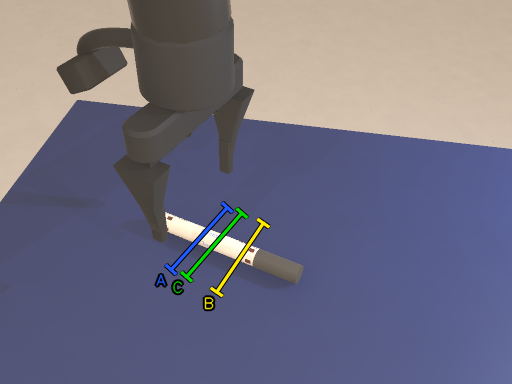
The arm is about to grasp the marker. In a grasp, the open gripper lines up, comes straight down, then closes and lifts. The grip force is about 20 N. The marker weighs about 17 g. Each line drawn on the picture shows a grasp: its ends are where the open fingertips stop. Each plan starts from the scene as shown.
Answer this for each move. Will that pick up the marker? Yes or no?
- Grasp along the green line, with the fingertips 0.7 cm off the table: Yes
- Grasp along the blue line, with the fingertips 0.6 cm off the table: Yes
